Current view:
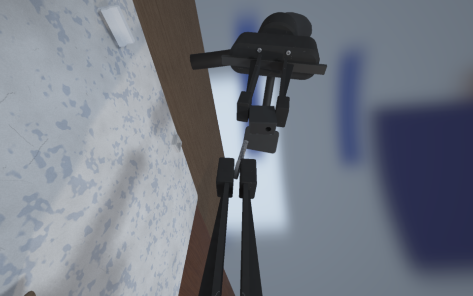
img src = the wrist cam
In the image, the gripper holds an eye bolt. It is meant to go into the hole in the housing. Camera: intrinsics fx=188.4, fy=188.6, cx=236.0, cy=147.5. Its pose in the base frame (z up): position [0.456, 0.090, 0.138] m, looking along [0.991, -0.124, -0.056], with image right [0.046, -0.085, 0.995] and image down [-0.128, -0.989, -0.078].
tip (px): (245, 141)
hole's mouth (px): (268, 129)
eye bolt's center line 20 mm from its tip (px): (240, 160)
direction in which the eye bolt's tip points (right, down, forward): [0.24, -0.70, 0.67]
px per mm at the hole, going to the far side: 1.0
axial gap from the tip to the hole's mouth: 8.2 mm
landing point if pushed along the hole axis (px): (245, 134)
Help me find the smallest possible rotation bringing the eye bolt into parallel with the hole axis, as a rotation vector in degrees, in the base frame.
[-7, 9, 1]
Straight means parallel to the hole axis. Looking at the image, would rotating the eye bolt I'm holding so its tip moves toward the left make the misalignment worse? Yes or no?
No
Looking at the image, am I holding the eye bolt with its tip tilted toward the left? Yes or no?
No
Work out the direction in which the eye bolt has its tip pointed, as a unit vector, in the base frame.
[0.76, 0.59, 0.25]
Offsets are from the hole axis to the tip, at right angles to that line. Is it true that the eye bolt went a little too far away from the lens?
Yes
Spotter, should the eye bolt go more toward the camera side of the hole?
Yes
